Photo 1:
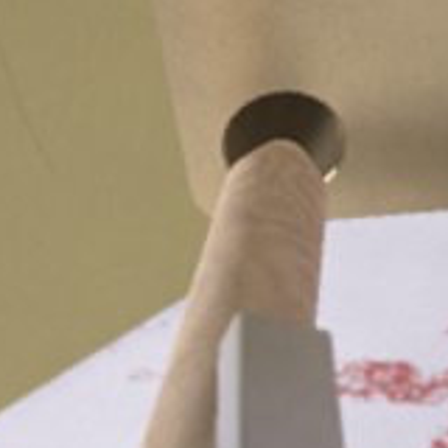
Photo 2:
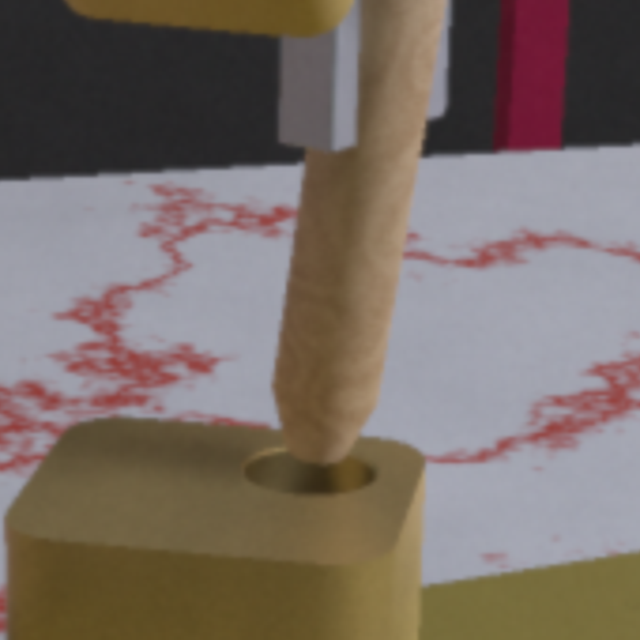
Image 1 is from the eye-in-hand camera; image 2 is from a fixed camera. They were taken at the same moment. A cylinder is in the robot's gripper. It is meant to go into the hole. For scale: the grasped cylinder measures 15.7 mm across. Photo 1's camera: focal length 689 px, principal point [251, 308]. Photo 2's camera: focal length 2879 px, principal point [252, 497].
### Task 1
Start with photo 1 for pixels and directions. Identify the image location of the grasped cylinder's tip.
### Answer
[282, 166]

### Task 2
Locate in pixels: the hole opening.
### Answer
[284, 147]

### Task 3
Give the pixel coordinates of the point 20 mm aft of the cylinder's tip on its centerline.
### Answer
[267, 236]

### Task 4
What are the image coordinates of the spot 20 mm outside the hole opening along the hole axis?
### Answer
[290, 229]

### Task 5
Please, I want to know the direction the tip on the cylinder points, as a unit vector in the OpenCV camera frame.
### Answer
[0.13, -0.65, 0.75]

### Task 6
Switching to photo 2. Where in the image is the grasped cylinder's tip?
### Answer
[316, 448]

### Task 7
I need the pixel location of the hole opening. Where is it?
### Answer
[309, 470]

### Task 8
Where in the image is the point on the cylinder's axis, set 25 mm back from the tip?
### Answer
[340, 298]

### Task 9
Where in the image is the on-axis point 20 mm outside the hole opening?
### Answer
[313, 341]

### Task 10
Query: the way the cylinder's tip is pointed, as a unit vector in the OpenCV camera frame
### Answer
[-0.13, 0.85, 0.51]

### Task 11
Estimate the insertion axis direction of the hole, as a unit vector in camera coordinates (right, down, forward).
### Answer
[-0.02, 0.93, 0.37]

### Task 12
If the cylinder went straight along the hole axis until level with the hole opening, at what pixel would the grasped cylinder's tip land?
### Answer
[315, 466]

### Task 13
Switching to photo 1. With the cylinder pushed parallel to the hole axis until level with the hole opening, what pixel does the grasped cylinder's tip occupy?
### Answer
[281, 155]

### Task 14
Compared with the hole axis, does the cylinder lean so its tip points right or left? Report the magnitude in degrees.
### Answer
Right, 8 degrees

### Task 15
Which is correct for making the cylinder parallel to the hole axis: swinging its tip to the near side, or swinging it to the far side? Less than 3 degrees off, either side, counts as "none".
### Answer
Near side

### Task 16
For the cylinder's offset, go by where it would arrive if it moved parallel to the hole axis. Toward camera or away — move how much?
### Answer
1.5 mm toward the camera.
